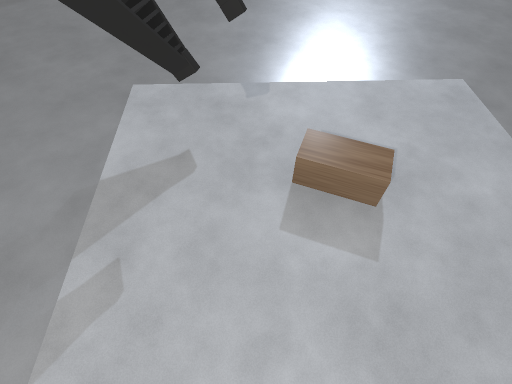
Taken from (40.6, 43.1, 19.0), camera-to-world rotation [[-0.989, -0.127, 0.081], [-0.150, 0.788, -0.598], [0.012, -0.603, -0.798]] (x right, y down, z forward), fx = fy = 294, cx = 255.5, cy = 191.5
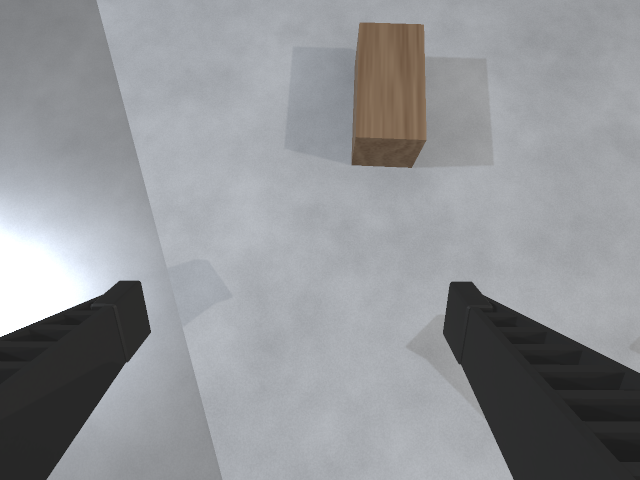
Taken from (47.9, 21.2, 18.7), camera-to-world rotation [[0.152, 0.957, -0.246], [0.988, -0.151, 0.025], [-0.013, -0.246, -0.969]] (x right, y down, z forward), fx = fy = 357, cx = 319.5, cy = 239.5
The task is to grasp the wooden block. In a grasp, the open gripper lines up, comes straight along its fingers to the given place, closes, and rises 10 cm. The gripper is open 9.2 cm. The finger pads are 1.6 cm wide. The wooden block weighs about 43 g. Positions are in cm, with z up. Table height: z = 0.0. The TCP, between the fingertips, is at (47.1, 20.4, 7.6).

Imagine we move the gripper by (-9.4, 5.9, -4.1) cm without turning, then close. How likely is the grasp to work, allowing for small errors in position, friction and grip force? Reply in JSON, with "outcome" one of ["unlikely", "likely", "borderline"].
{"outcome": "borderline"}

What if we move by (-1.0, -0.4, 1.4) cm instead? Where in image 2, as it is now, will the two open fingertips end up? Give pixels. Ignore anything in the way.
(108, 271) and (440, 272)

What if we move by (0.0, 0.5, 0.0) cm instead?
(164, 304) and (462, 305)

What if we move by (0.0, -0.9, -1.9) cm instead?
(148, 314) and (403, 315)

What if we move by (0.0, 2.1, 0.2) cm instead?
(211, 296) and (514, 297)
